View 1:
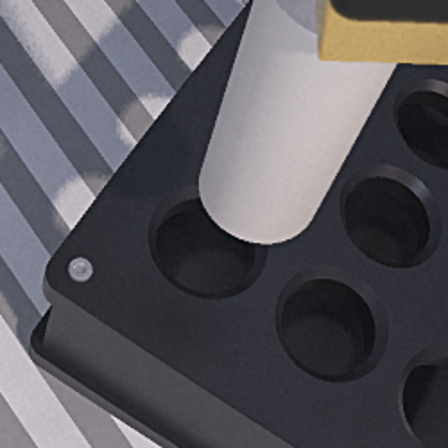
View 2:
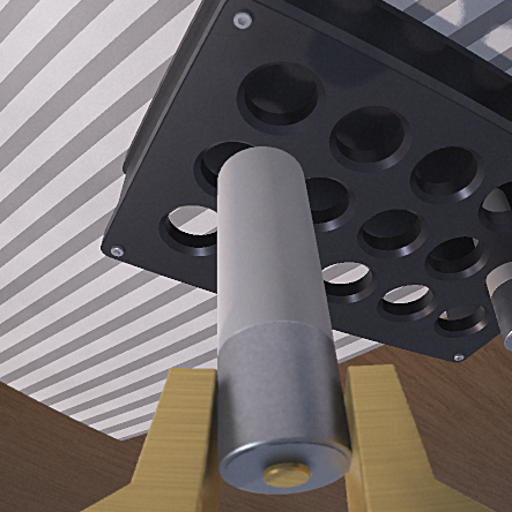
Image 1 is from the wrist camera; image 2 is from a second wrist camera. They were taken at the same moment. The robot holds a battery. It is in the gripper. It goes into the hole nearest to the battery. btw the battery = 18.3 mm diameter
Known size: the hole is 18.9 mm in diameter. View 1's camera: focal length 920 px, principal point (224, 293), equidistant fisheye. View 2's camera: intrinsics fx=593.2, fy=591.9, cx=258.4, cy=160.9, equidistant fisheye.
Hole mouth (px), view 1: (208, 240)
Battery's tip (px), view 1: (258, 190)
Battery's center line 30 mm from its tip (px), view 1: (309, 68)
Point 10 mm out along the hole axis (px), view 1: (223, 217)
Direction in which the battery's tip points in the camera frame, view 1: [-0.18, 0.41, 0.89]
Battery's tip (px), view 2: (260, 181)
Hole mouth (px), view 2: (281, 100)
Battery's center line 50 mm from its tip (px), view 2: (278, 381)
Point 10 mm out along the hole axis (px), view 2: (282, 123)
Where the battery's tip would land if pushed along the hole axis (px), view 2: (262, 100)
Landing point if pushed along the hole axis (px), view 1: (208, 265)
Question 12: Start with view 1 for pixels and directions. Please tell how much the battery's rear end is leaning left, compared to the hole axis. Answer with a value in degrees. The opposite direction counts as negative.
+5
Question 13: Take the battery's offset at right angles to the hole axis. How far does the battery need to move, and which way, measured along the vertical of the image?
5 mm toward the top
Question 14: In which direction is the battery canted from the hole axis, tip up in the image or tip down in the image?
Down
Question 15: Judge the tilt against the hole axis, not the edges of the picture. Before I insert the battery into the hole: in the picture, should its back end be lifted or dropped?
Dropped
